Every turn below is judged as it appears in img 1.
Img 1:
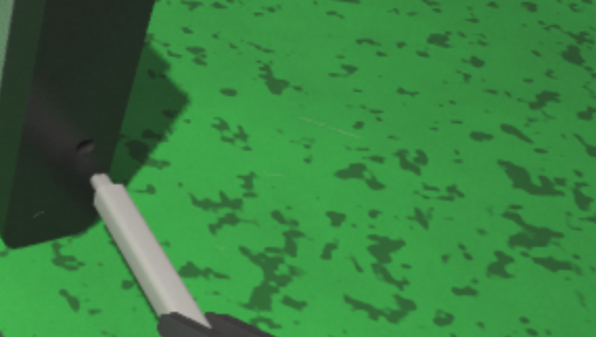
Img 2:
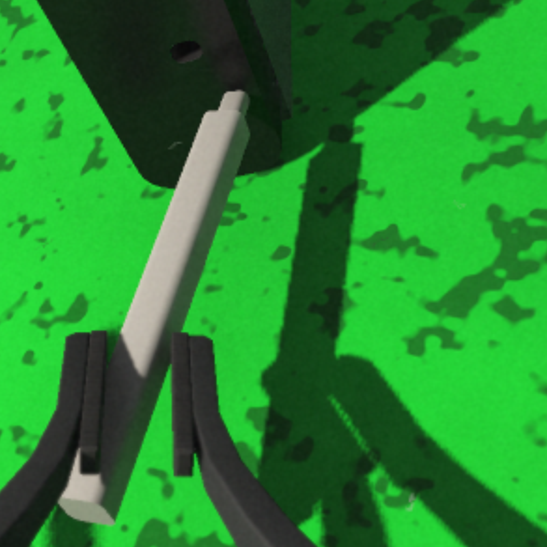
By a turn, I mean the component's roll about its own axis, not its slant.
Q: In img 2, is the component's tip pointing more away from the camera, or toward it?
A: Away
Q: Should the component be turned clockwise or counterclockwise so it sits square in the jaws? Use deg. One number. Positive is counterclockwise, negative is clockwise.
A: -21
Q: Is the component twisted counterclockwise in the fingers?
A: Yes
